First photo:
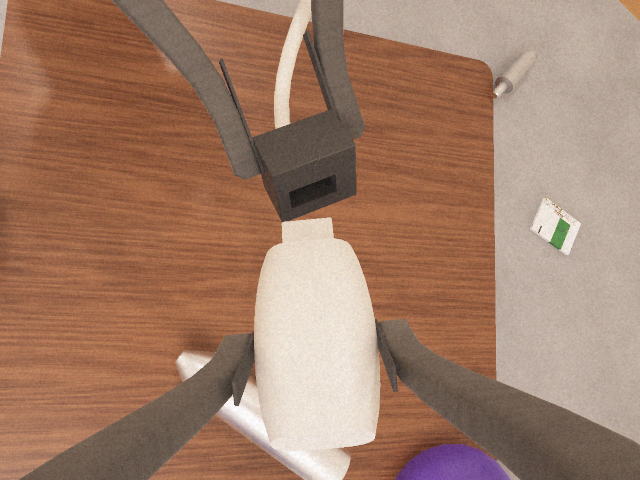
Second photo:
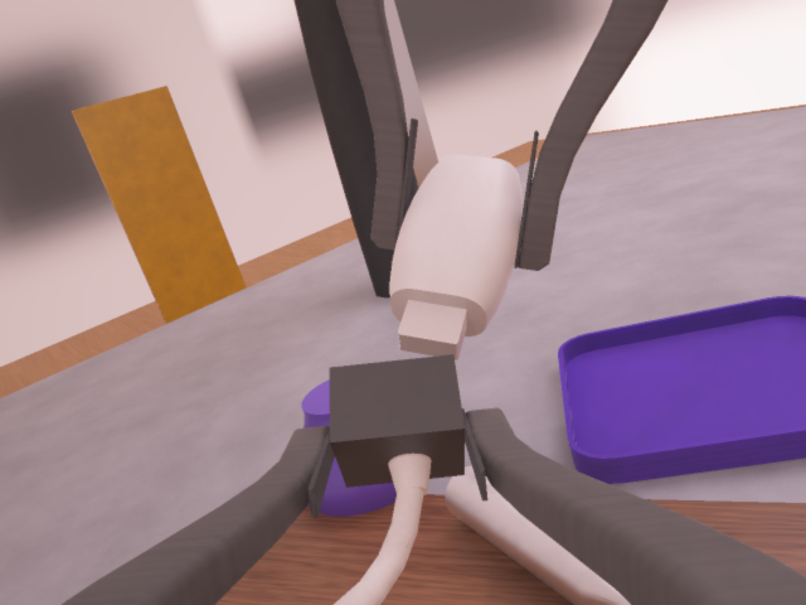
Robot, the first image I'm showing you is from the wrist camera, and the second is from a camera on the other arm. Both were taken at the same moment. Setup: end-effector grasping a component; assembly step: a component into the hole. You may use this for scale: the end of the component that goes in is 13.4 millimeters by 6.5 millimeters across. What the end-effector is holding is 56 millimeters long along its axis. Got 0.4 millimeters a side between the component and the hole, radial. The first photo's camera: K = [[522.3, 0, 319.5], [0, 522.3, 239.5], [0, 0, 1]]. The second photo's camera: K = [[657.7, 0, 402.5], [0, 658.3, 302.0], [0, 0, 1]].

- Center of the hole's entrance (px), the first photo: (313, 191)
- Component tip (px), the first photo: (307, 226)
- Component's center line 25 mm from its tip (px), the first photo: (313, 309)
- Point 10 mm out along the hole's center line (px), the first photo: (327, 216)
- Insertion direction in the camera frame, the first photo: [-0.40, -0.74, 0.54]
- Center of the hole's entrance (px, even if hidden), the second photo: (403, 390)
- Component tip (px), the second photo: (427, 347)
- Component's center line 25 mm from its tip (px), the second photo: (452, 263)
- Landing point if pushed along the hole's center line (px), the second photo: (432, 388)
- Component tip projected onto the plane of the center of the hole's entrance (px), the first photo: (293, 200)
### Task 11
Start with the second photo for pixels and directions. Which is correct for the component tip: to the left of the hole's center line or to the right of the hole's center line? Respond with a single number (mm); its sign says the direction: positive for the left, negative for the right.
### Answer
-6
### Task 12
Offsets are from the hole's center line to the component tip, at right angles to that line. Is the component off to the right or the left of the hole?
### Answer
It's off to the right.
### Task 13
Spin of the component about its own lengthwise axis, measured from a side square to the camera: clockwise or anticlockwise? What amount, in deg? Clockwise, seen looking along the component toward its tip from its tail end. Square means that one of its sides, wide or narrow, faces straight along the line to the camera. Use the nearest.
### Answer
Clockwise, 12 degrees
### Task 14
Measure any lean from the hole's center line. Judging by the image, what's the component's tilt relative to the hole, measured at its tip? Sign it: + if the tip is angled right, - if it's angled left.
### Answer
-20°
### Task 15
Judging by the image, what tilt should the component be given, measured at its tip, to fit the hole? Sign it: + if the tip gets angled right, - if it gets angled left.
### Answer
20°
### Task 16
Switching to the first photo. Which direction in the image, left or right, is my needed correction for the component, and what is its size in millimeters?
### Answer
Right, 6 mm
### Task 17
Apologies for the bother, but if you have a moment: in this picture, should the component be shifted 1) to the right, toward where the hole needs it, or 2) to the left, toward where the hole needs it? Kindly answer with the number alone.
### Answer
1
